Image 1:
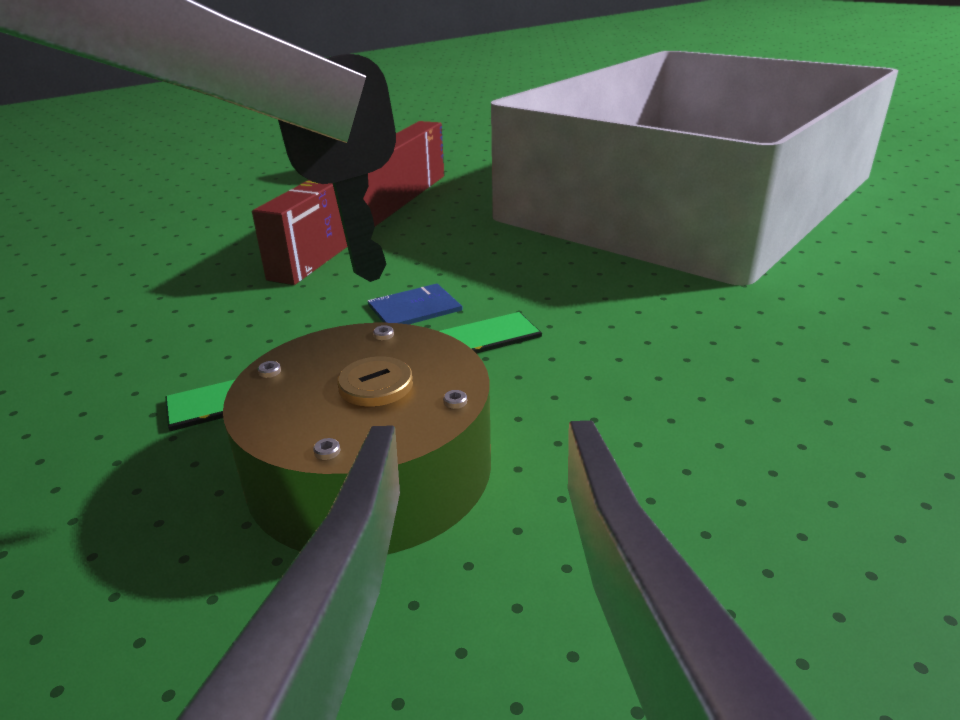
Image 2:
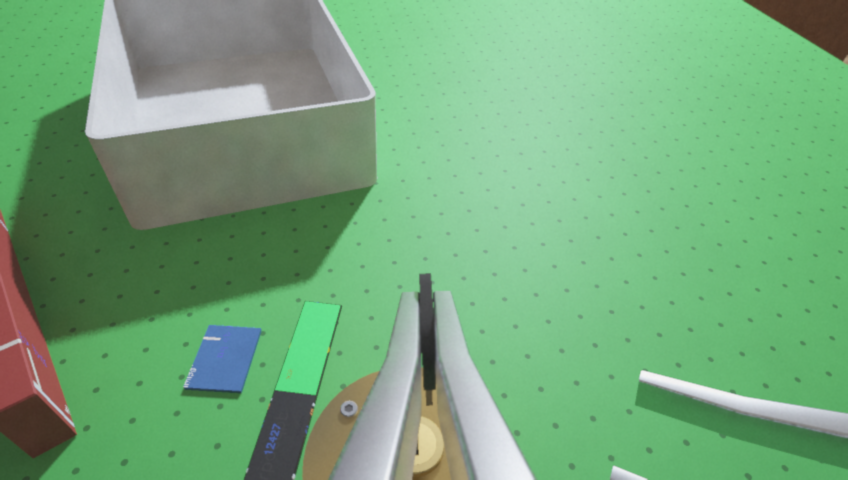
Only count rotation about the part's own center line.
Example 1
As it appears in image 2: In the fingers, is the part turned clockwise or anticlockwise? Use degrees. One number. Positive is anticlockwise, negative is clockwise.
1
